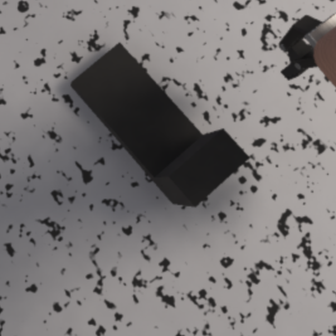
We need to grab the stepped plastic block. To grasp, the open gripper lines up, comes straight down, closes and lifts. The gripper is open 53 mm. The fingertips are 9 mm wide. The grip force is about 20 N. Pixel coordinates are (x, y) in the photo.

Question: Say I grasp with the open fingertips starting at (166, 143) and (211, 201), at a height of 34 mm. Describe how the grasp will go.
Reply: It's held firmly, and lifts cleanly.
